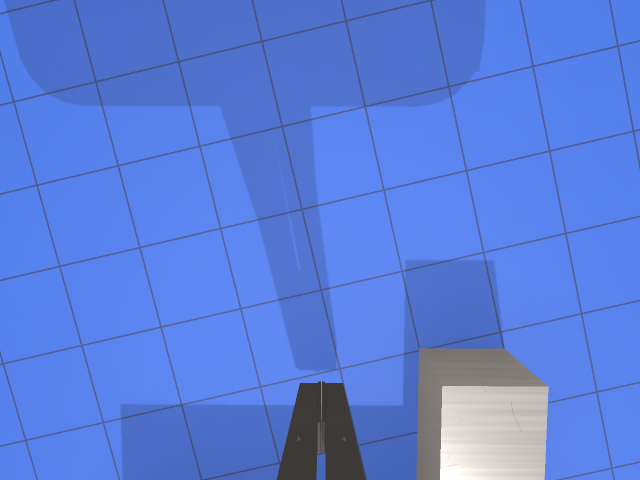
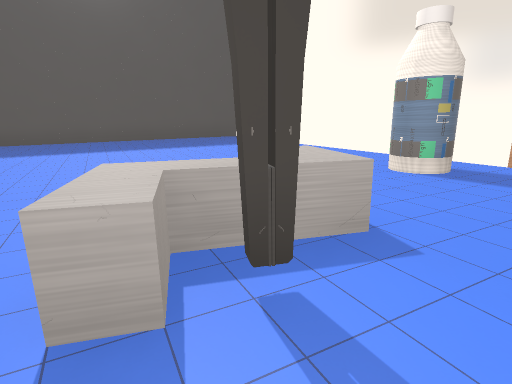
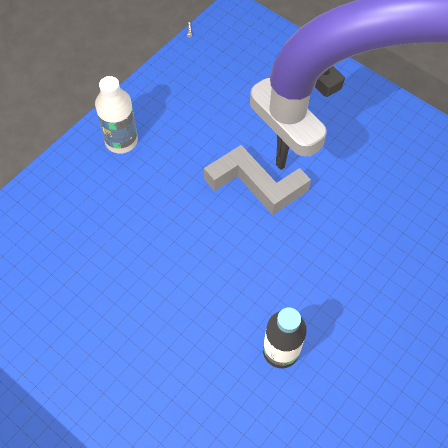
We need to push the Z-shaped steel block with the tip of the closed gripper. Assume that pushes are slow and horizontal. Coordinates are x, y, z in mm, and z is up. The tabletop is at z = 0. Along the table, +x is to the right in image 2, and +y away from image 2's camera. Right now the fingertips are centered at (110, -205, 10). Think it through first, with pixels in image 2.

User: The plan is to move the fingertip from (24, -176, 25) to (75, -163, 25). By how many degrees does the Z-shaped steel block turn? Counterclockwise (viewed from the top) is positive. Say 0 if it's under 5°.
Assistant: Center of mass: (239, 198)
Path: (50, 195) to (185, 186)
Looking along the push, its line passes 1 mm right of the center of mass.
That leaves almost no lever to turn it.
Answer: 0
